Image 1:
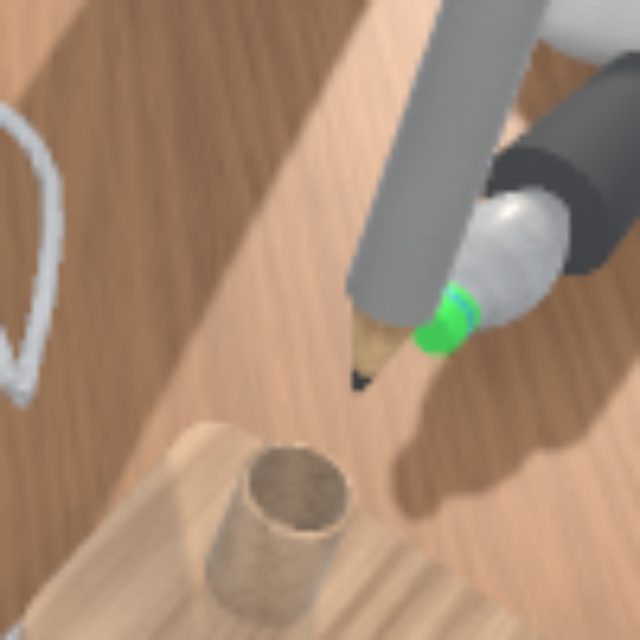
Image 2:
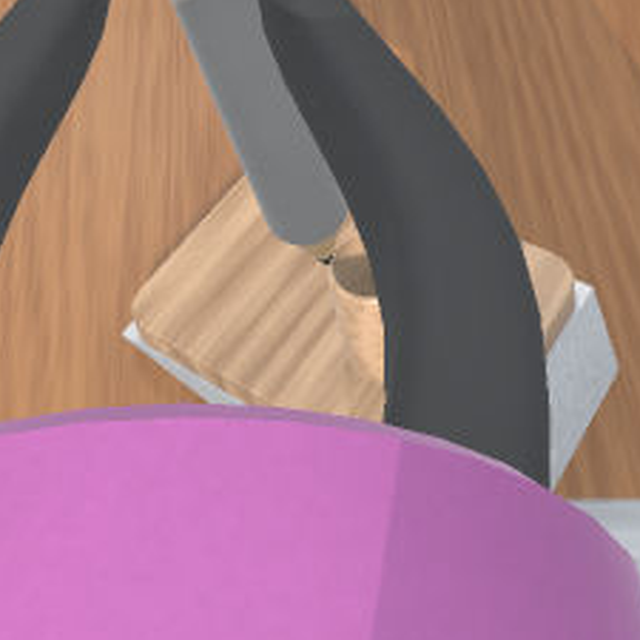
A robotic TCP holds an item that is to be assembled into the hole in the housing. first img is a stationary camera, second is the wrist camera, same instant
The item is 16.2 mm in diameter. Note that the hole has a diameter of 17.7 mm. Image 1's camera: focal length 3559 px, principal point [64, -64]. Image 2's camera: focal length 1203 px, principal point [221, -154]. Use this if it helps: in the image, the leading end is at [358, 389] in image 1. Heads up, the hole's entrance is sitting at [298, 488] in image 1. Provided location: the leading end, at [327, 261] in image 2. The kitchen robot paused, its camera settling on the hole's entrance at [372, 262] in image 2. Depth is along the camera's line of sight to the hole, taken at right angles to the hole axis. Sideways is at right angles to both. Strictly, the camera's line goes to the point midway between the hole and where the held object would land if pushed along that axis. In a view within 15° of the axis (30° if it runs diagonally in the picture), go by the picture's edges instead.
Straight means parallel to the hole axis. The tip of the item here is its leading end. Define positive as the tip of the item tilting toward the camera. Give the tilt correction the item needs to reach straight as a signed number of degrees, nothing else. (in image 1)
-12
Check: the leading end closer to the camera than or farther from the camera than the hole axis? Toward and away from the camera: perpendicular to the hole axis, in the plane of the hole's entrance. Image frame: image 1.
Farther
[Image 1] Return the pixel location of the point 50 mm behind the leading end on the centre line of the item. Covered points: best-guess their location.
[441, 155]
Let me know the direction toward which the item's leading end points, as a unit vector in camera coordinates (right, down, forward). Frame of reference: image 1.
[-0.22, 0.82, 0.52]
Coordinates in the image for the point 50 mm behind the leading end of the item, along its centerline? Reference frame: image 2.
[271, 115]
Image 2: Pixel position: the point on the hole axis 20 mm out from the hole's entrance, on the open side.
[357, 195]
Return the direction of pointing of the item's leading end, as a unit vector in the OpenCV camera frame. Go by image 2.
[0.25, 0.73, 0.64]
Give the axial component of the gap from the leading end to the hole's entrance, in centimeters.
1.4 cm
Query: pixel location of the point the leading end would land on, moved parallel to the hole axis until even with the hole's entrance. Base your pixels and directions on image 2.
[339, 309]
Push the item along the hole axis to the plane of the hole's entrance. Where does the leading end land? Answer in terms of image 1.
[336, 440]
